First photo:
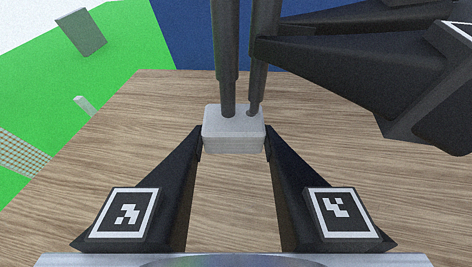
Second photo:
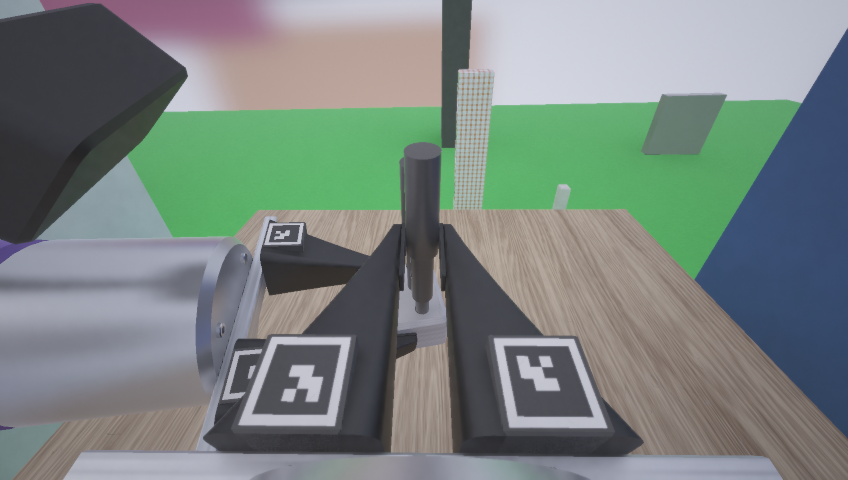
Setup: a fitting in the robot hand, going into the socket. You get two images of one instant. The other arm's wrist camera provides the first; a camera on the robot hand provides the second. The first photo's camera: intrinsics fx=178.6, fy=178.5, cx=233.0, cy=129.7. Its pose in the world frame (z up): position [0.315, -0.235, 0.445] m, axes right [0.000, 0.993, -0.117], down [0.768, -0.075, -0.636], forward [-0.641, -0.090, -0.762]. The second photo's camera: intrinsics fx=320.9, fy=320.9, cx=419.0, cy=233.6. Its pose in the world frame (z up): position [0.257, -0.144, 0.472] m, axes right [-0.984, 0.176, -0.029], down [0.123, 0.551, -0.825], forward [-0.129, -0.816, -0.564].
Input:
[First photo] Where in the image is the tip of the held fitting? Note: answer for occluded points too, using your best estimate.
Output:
[253, 111]
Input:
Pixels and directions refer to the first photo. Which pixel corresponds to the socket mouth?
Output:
[250, 113]
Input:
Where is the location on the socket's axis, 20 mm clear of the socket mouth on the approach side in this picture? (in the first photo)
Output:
[254, 83]
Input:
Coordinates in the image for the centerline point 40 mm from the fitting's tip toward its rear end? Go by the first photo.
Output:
[262, 36]
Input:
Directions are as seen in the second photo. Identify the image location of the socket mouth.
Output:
[422, 308]
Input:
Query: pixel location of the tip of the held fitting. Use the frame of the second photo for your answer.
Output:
[422, 309]
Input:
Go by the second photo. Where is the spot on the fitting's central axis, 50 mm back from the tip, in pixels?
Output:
[422, 208]
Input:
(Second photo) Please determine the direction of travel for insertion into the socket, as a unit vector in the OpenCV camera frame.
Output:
[0.00, 0.76, 0.66]
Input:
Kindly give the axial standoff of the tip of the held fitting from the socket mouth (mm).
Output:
2 mm
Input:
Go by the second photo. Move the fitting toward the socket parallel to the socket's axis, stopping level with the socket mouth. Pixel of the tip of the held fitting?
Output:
[422, 311]
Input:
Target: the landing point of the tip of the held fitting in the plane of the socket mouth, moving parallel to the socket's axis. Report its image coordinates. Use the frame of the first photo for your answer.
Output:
[253, 113]
